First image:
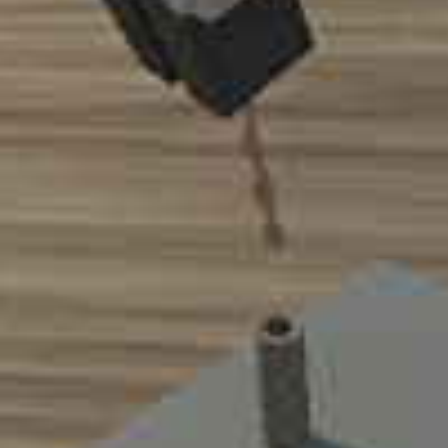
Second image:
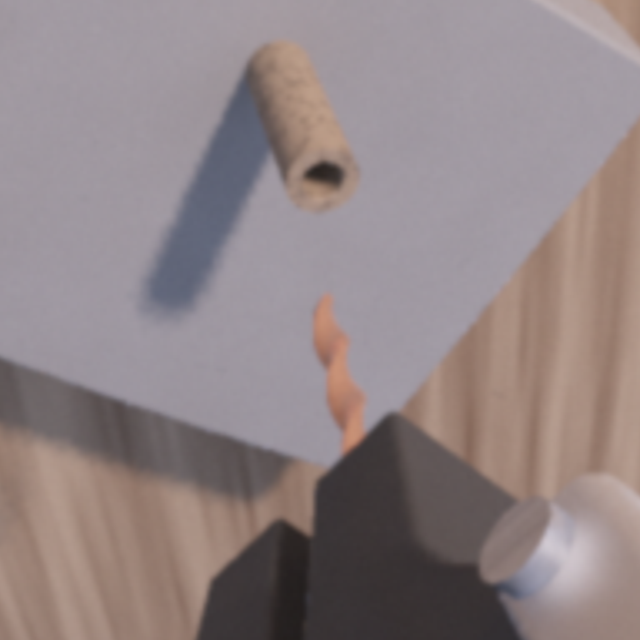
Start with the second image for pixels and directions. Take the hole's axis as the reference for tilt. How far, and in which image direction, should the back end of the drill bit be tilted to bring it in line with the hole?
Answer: 3° to the right

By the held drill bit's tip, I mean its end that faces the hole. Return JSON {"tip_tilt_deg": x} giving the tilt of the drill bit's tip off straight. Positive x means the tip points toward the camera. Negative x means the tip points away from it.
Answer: {"tip_tilt_deg": -7}

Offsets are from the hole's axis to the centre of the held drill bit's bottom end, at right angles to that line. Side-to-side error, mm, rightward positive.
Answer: -4 mm
